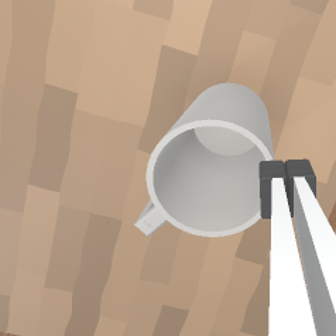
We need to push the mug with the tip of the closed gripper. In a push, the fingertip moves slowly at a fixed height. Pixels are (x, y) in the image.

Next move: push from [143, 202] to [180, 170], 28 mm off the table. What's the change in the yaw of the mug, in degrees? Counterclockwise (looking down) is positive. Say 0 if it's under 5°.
0
